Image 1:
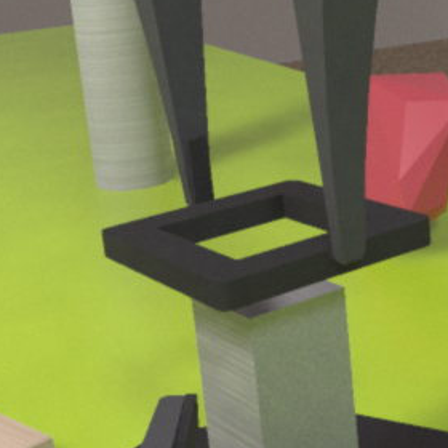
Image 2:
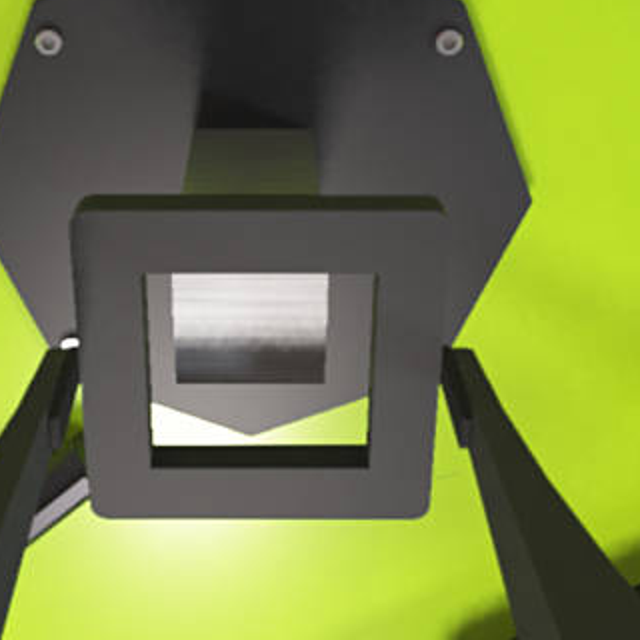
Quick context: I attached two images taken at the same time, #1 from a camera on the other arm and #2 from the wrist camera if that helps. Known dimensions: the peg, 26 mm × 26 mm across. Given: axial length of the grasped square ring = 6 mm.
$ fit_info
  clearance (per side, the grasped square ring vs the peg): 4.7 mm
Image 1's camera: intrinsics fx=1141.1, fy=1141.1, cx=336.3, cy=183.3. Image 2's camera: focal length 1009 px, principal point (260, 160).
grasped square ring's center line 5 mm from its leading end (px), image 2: (259, 370)
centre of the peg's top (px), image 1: (266, 289)
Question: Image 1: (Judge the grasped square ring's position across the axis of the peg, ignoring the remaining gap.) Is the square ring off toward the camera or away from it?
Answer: toward
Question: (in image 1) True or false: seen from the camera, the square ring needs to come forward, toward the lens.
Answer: False
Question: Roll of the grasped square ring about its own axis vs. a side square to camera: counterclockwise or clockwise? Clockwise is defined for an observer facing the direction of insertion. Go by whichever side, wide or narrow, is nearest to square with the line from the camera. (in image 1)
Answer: counterclockwise
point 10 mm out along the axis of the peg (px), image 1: (262, 248)
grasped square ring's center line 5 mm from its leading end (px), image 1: (262, 229)
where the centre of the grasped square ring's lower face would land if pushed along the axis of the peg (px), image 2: (260, 321)
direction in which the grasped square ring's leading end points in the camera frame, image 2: [0.00, -0.37, 0.93]
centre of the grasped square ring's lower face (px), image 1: (264, 250)
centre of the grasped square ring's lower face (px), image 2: (260, 353)
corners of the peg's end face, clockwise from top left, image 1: (190, 291), (281, 263), (344, 287), (249, 319)
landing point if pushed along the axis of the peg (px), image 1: (268, 291)
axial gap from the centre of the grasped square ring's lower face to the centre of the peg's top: 10.1 mm
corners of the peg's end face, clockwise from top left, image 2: (171, 249), (328, 249), (324, 383), (175, 383)
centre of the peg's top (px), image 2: (250, 318)
